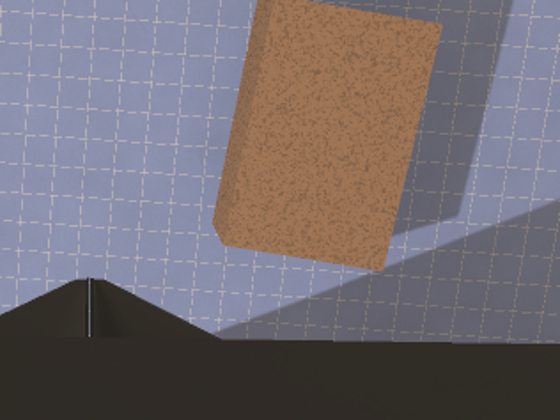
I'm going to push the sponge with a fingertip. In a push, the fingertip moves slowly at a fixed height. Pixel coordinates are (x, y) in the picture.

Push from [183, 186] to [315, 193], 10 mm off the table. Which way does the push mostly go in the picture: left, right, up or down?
right

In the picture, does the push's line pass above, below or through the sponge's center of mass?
Below it

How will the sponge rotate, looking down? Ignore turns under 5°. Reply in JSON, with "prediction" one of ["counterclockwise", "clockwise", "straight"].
{"prediction": "counterclockwise"}
